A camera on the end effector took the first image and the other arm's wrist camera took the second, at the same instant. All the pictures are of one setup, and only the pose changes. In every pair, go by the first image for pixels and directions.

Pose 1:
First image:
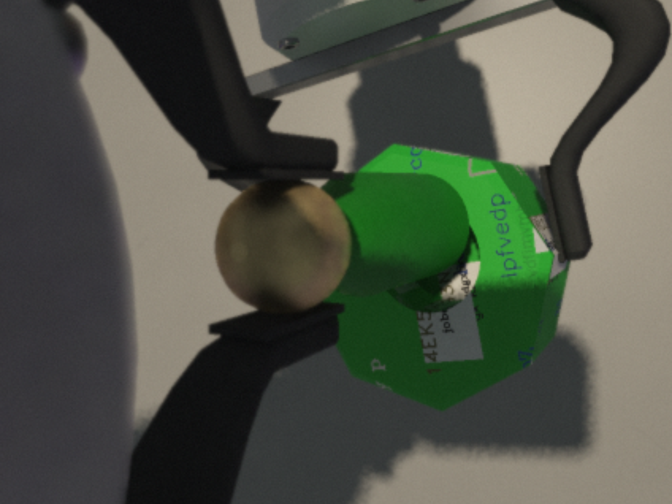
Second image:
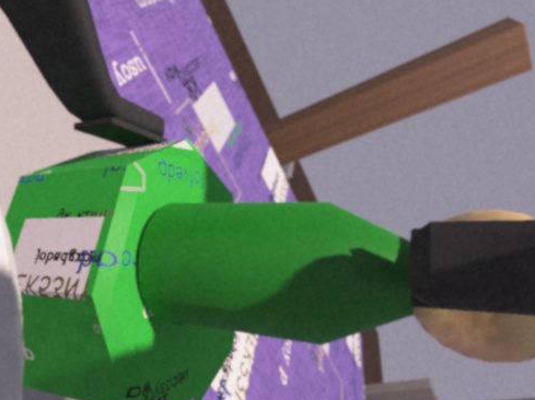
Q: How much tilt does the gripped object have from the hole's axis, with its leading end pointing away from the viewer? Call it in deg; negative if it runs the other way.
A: -2
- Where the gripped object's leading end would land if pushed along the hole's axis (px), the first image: x=422, y=224
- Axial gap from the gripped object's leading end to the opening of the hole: 1 mm

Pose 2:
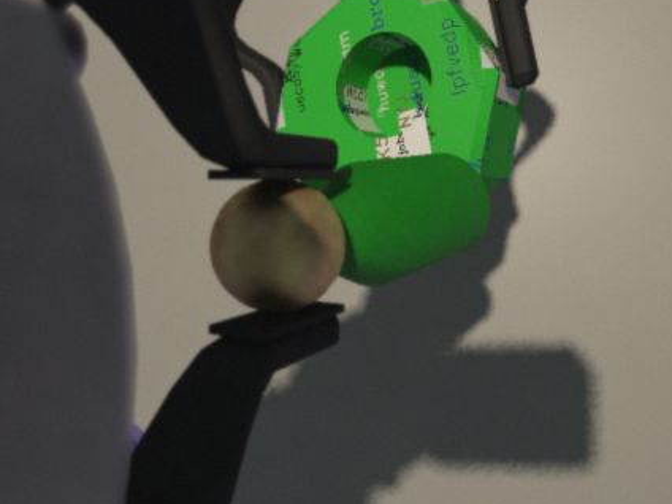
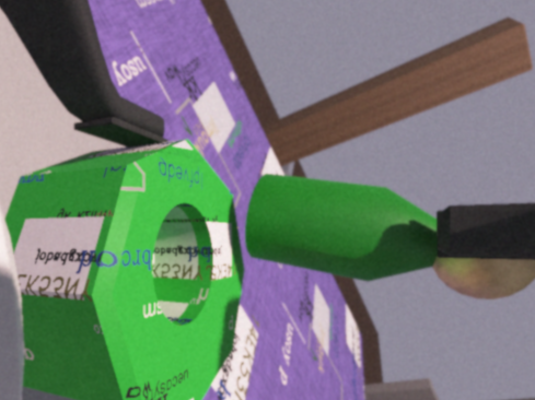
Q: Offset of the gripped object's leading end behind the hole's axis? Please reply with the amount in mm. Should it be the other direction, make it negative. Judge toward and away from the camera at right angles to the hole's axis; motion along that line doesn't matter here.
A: -21
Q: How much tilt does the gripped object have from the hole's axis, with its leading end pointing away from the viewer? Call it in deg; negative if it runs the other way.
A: -8
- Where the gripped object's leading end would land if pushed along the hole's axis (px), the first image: x=450, y=203
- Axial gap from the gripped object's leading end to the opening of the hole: 5 mm

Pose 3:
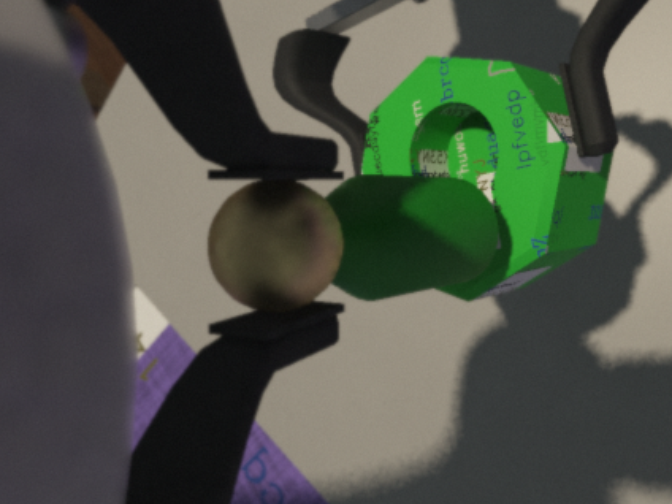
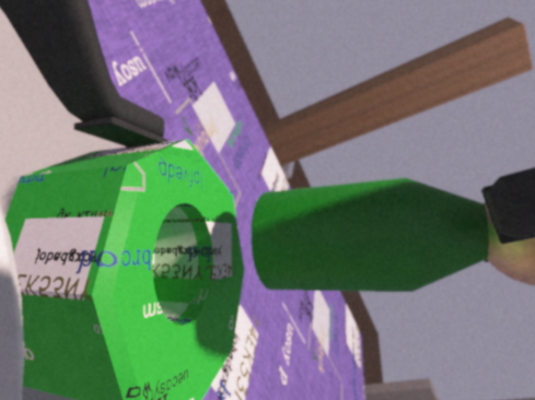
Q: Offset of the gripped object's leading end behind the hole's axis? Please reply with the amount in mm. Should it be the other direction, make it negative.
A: -8
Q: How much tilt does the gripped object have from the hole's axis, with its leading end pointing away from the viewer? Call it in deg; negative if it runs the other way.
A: 3
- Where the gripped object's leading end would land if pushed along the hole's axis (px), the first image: x=480, y=227
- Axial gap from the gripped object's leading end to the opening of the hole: 11 mm
